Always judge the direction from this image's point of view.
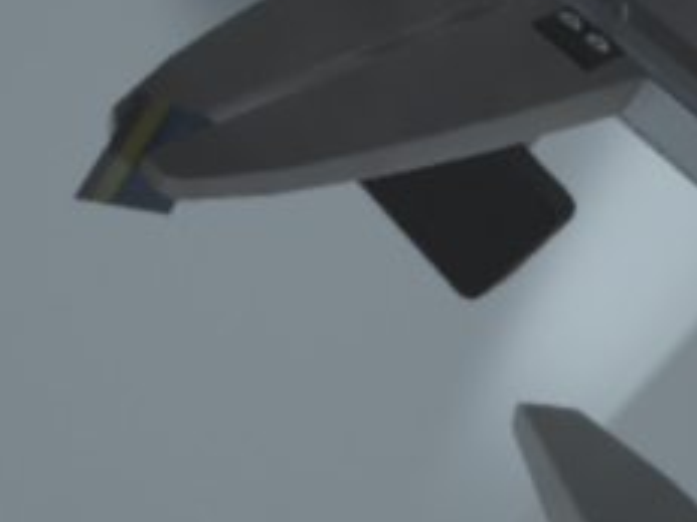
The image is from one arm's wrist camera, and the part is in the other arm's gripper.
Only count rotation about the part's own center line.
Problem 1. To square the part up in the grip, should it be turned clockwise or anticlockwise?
clockwise
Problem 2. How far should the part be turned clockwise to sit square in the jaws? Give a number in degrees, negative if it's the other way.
9.1
